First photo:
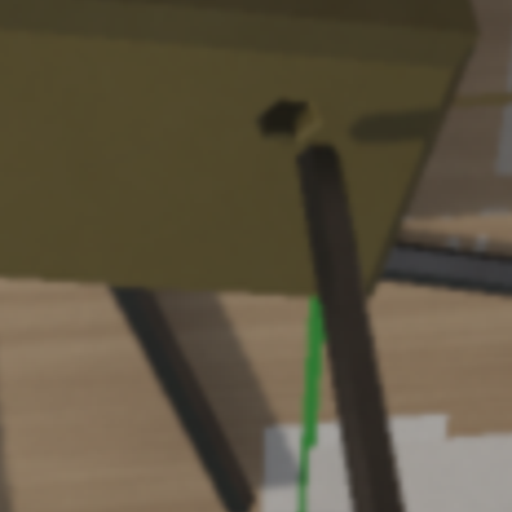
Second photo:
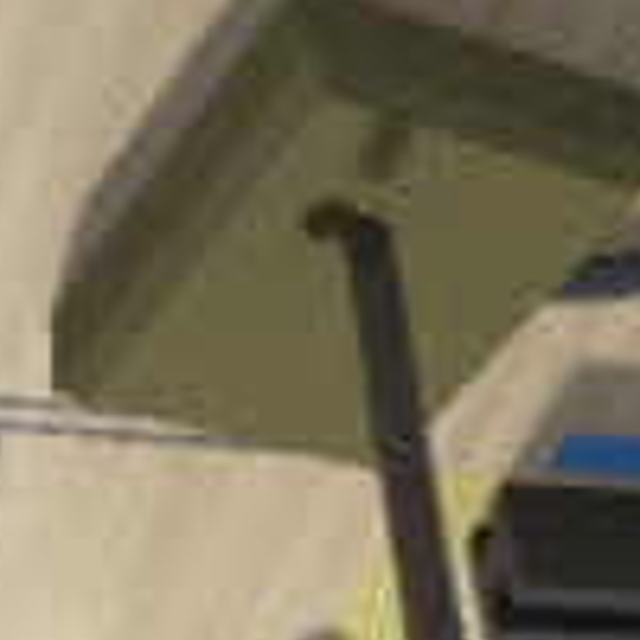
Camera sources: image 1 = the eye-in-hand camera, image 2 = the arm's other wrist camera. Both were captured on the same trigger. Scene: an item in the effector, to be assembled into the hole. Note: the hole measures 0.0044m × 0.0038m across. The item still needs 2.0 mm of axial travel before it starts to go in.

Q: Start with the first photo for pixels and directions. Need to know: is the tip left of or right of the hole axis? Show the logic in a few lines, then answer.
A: Tip at (318, 156), hole at (288, 121)
Gap along the axis ≈ 2.0 mm
Pushed straight in, it lands at (314, 134)
Its miss has a component of 23.5 px right
Scale that way ≈ 13.45 px/mm
Offset = 23.5 / 13.45 = 1.7 mm
=> Right
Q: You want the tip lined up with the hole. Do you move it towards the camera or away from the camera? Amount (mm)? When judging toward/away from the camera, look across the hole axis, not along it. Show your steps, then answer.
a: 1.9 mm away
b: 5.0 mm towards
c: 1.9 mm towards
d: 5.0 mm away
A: The first photo: tip at (318, 156), hole at (288, 121)
The second photo: tip at (365, 227), hole at (331, 220)
Let g be the gap along the axis, d the offset away from the first photo's camera, and s the offset to the right in the first photo
s ≈ 1.7 mm
In the first photo it looks 2.7 mm out along the axis: 0.77 g + 0.64 d - 0.01 s = 2.7
In the second photo it looks 2.3 mm across the axis (right is positive): 0.96 d + 0.29 s = 2.3
Solving: g = 2.0 mm, d = 1.9 mm
=> c
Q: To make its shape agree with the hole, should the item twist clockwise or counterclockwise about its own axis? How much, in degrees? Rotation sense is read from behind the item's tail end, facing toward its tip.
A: Can't tell exactly from this view: probably between 28° clockwise and 3° counterclockwise. A closer look or another angle would help.
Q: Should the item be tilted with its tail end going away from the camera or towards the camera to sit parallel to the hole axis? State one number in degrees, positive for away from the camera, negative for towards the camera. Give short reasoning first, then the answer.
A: If it were straight, the item would be seen about 51° from end-on
It's seen about 50° from end-on
Its tail end leans 51 - 50 = 1° towards the camera, so its tip points away from the camera
=> 1
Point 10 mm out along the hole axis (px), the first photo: (306, 235)
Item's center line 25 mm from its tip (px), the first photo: (372, 472)
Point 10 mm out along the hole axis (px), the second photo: (353, 340)
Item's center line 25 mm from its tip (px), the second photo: (422, 566)
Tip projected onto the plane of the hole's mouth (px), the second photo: (361, 204)
